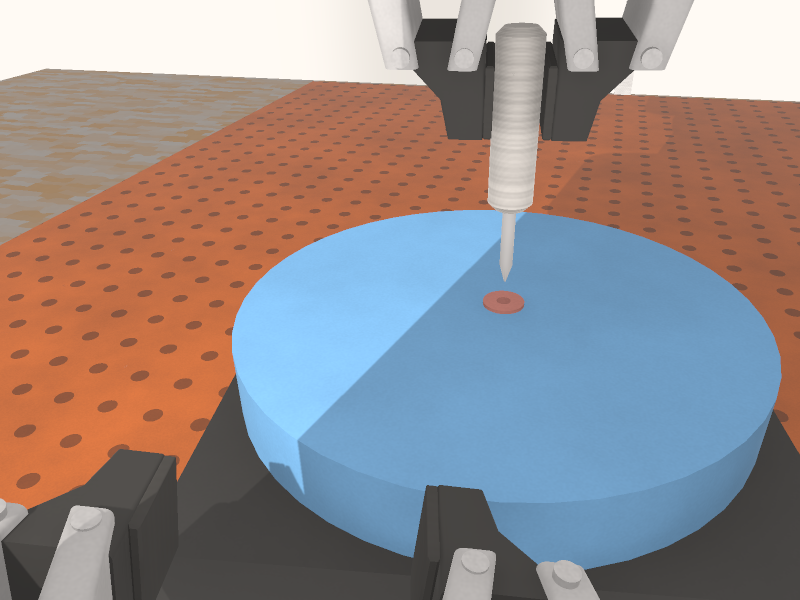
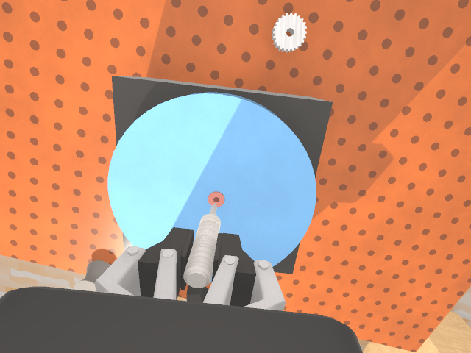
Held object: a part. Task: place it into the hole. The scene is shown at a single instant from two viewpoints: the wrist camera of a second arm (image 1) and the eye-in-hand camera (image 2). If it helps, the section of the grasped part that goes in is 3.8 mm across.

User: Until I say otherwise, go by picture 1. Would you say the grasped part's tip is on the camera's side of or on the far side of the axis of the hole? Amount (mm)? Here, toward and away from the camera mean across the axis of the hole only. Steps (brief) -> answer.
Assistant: Picture 1: tip at (504, 281), hole at (503, 300)
Picture 2: tip at (215, 203), hole at (216, 199)
Let g be the gap along the axis, d the offset away from picture 1's camera, and s the offset to the right in picture 1
s ≈ 0.0 mm
In picture 1 it looks 5.9 mm out along the axis: 0.87 g + 0.5 d = 5.9
In picture 2 it looks 2.5 mm out along the axis: 0.47 g - 0.88 d - 0.07 s = 2.5
Solving: g = 6.4 mm, d = 0.6 mm
Answer: 0.6 mm to the far side
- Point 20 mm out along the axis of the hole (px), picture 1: (507, 241)
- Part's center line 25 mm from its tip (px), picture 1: (509, 203)
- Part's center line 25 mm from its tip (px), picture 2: (210, 221)
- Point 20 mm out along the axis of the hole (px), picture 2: (213, 213)
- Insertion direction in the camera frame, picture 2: [0.01, -0.34, 0.94]
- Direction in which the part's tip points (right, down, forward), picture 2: [0.01, -0.34, 0.94]
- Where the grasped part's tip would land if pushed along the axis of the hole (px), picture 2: (216, 199)
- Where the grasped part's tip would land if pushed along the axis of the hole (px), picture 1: (503, 299)
